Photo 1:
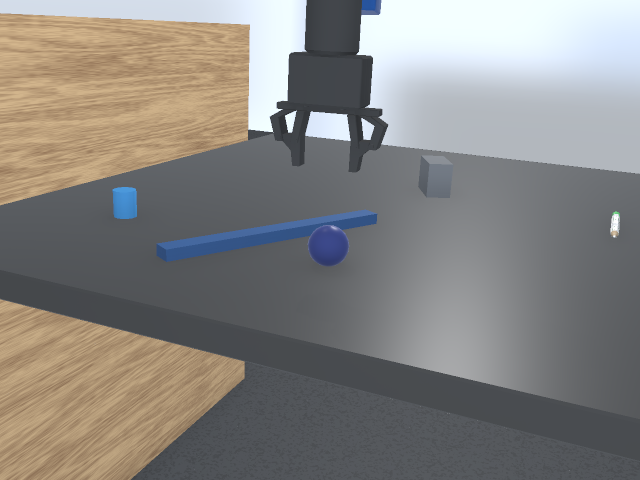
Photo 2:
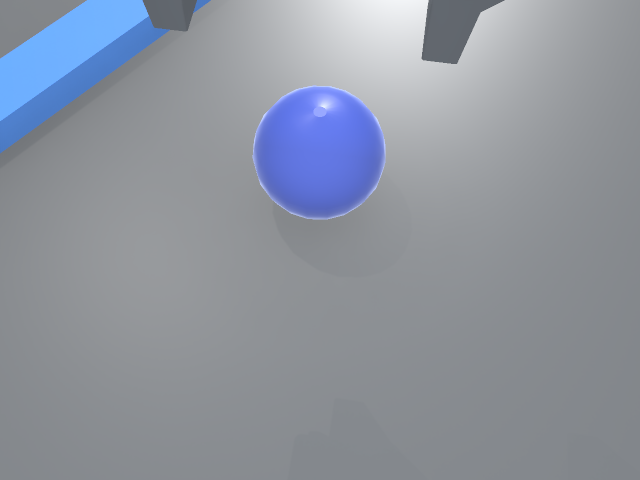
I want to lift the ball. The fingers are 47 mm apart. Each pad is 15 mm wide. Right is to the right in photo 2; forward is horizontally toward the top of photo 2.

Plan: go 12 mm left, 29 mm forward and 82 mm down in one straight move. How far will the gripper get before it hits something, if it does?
About 71 mm
